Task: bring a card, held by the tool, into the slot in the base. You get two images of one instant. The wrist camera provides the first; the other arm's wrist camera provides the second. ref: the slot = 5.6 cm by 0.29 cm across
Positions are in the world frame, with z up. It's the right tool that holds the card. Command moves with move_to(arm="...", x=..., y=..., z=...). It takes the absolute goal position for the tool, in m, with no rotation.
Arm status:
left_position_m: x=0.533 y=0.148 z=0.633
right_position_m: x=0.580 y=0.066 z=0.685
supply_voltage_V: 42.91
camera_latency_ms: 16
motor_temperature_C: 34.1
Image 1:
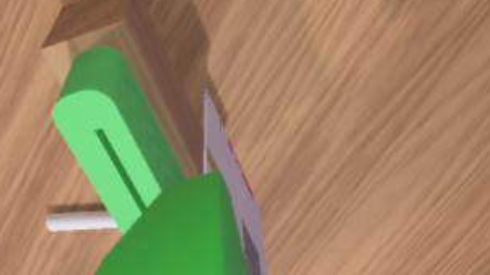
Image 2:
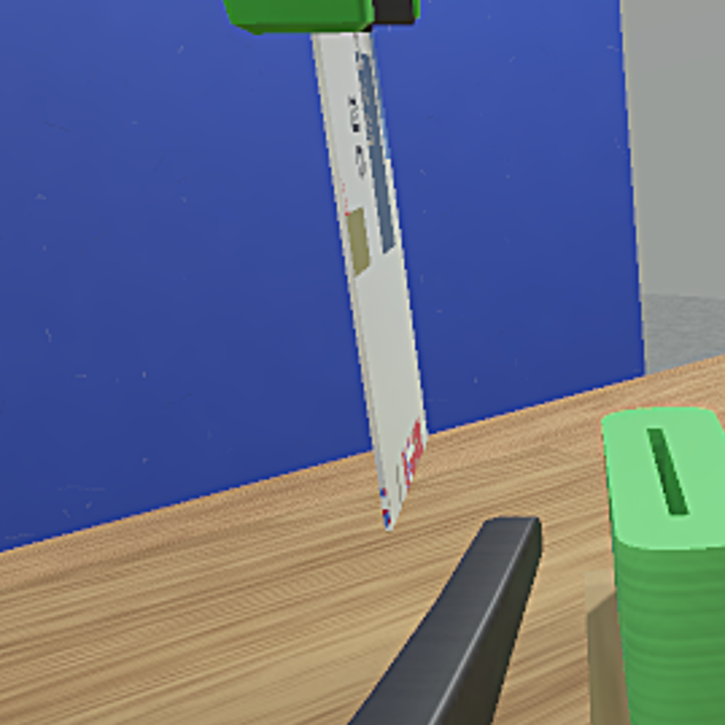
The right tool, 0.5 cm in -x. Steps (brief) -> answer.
Now at x=0.580 y=0.066 z=0.685
Move by x=-0.005 y=0.000 z=0.000
x: 0.580 - 0.005 = 0.575
y: 0.066 + 0.000 = 0.066
z: 0.685 + 0.000 = 0.685
So: move_to(arm="right", x=0.575, y=0.066, z=0.685)
